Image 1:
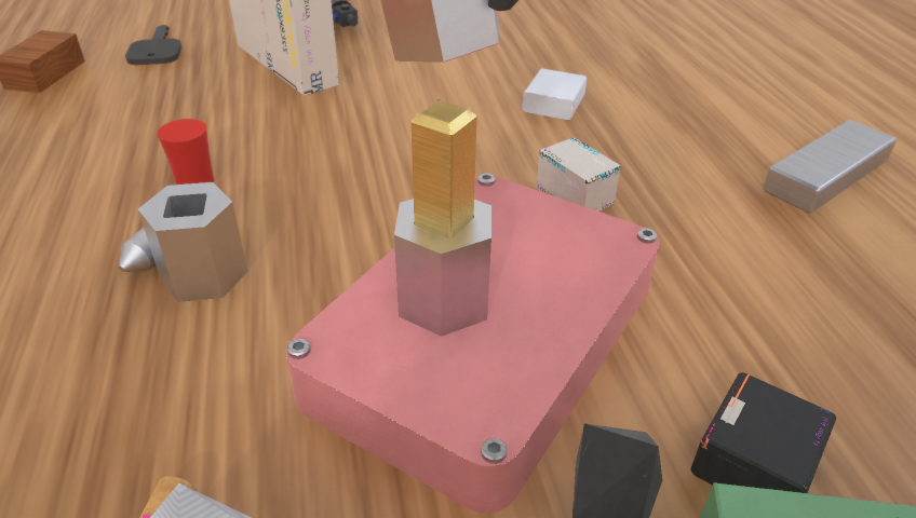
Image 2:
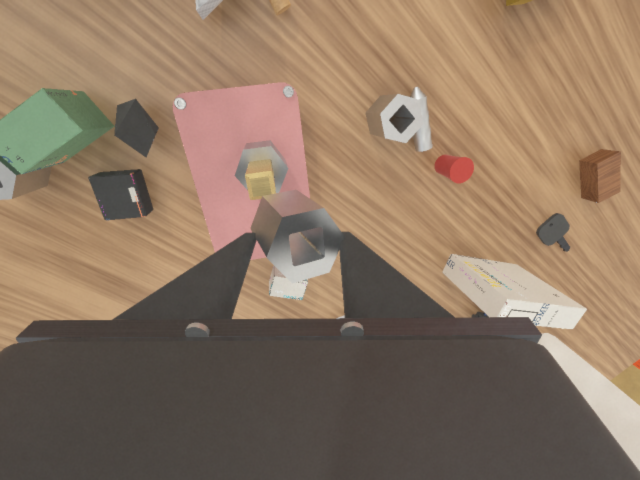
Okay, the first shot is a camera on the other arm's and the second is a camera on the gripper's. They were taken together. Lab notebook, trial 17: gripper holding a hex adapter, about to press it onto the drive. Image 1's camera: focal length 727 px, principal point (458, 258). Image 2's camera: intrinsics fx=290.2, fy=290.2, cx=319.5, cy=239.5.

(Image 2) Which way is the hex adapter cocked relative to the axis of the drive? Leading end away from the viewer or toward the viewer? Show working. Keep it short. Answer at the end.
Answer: Leading end at (283, 220)
30 mm back along its center line: (306, 245)
If it were straight, that would be at (288, 249)
The difference has a component of 2.4 px toward the viewer
At about 2.44 px/mm, that's 2.4 / 2.44 = 1.0 mm
Its tail end leans asin(1.0 / 30) = 2° that way, so its leading end points away from the viewer
Answer: away
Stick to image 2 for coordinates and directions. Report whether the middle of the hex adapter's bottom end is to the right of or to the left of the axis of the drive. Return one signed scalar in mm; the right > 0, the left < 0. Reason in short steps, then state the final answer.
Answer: Leading end at (283, 220), drive at (260, 186)
Gap along the axis ≈ 11.0 mm
Pushed straight on, it lands at (282, 212)
Its miss has a component of 19.9 px to the right
Scale that way ≈ 2.11 px/mm
Offset = 19.9 / 2.11 = 9.4 mm
Answer: 9.4
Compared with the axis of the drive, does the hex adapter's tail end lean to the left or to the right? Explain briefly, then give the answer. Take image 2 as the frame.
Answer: Leading end at (283, 220)
30 mm back along its center line: (306, 245)
If it were straight, that would be at (288, 249)
The difference has a component of 18.6 px to the right
At about 2.71 px/mm, that's 18.6 / 2.71 = 6.9 mm
Its tail end leans asin(6.9 / 30) = 13° that way, so its leading end points to the left
Answer: right
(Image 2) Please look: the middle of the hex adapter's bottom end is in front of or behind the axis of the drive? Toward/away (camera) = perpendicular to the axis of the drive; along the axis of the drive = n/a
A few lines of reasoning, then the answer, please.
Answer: Image 2: leading end at (283, 220), drive at (260, 186)
Image 1: leading end at (449, 43), drive at (444, 111)
Let g be the gap along the axis, d the offset away from image 2's camera, and s the offset to the right in image 2
s ≈ 9.5 mm
In image 2 it looks 14.3 mm out along the axis: 0.25 g + 0.96 d - 0.13 s = 14.3
In image 1 it looks 17.3 mm out along the axis: 0.88 g + 0.36 d + 0.3 s = 17.3
Solving: g = 11.0 mm, d = 13.3 mm
Answer: behind
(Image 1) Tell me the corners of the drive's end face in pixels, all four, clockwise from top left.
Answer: (415, 114), (438, 98), (472, 108), (450, 125)
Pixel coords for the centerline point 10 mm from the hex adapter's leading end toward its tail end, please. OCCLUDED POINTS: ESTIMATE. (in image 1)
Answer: (441, 5)
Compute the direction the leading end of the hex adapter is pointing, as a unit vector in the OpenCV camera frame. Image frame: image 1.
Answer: [0.19, 0.83, 0.53]
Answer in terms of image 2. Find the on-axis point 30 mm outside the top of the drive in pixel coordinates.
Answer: (259, 206)
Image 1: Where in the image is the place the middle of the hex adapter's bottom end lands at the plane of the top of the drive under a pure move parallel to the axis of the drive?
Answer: (448, 82)
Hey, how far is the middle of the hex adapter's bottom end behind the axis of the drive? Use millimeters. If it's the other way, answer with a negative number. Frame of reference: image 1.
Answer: 16.4
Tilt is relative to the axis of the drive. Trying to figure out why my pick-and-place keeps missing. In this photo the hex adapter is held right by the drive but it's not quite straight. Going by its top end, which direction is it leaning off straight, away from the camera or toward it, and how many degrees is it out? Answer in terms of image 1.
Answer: Away from the camera, 7°
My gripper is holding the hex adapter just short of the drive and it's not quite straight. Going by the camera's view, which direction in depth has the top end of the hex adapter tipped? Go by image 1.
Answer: Away from the camera
